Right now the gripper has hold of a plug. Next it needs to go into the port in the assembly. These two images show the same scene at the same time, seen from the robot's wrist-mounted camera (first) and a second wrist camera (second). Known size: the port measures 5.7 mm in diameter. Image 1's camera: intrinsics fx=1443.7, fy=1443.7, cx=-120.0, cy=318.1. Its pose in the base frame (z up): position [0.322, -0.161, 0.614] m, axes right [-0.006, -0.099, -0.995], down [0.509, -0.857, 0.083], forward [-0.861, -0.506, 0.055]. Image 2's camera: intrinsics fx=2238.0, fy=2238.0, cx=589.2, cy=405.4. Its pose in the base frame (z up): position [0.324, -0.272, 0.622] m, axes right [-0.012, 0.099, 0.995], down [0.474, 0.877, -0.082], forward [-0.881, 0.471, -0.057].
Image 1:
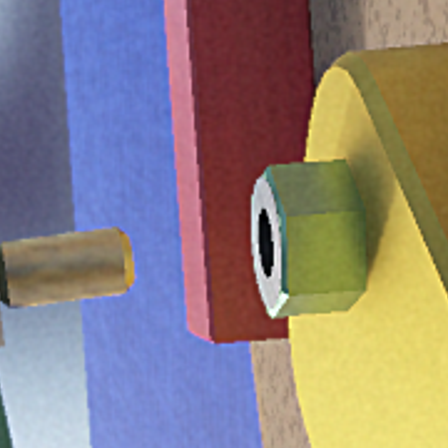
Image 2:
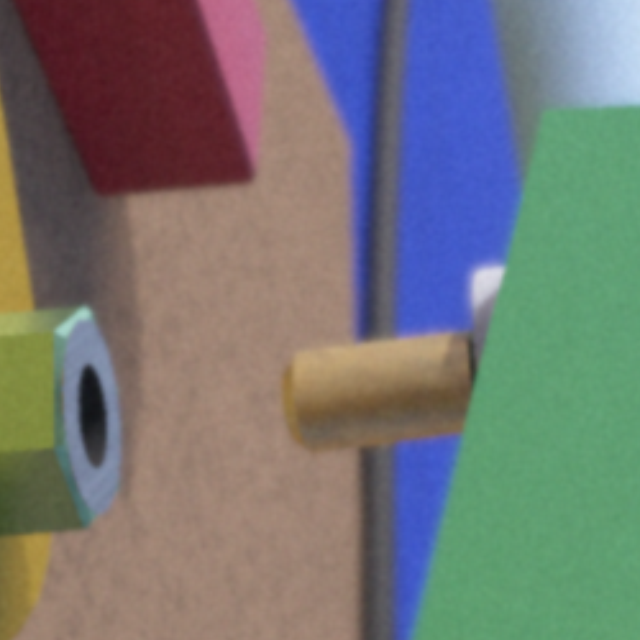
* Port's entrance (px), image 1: (266, 243)
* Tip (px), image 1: (131, 258)
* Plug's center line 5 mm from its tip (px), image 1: (69, 267)
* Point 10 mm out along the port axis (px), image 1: (141, 253)
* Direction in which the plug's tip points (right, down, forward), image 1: [0.99, -0.13, -0.08]
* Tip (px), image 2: (290, 404)
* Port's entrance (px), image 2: (92, 416)
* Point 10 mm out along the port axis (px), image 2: (274, 401)
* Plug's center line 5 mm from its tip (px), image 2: (382, 392)
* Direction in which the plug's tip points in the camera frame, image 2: [-0.99, 0.13, 0.09]
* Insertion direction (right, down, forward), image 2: [-1.00, 0.08, 0.06]
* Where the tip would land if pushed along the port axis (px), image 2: (89, 421)
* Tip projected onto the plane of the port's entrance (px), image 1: (268, 247)
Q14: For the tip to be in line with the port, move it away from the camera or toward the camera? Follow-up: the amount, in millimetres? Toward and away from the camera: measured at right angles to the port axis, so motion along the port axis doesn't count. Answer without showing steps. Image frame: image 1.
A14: Away, 0.6 mm
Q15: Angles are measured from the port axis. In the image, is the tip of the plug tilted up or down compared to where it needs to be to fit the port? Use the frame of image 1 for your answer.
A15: up
